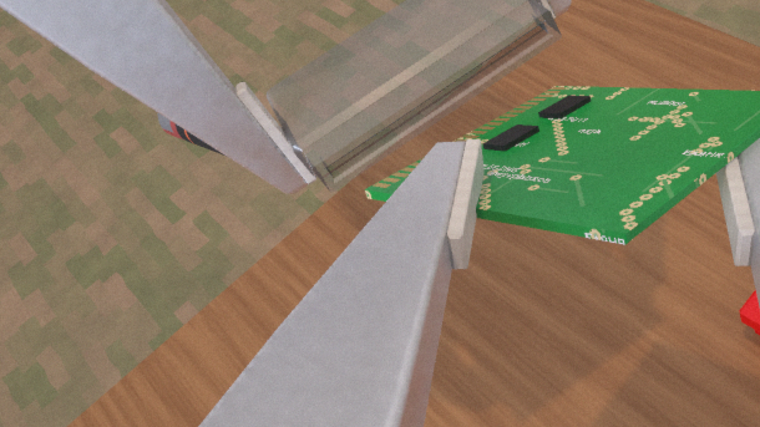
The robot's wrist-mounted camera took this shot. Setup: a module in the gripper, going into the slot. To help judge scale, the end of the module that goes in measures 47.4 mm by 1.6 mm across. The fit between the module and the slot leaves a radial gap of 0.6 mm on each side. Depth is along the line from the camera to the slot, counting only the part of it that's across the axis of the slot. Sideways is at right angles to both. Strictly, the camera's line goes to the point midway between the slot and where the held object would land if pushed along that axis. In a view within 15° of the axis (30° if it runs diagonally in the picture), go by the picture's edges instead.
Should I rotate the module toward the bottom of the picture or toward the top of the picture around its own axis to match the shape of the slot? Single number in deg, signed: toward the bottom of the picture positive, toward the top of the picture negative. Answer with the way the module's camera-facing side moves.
20

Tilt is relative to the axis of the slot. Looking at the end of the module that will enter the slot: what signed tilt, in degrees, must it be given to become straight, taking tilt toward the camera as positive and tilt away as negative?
3°

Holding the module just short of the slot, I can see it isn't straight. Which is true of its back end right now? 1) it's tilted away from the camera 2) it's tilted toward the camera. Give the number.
2

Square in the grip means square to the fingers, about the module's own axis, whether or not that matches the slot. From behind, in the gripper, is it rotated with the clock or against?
against

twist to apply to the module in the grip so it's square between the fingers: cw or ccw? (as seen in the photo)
cw

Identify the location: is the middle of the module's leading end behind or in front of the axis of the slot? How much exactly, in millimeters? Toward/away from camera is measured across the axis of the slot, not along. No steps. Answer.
Behind, 2.4 mm

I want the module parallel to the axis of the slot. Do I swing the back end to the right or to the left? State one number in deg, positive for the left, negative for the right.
28

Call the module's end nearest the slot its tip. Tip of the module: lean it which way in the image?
Right
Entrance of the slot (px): (441, 100)
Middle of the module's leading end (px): (470, 136)
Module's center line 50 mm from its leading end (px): (709, 156)
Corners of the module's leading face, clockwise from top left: (365, 188), (553, 86), (555, 94), (369, 197)
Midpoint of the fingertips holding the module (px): (598, 152)
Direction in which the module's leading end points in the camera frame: [-0.75, -0.11, 0.66]
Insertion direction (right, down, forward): [-0.47, -0.49, 0.73]
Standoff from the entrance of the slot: 11.3 mm
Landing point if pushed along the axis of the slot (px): (447, 109)
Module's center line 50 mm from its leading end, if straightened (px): (611, 299)
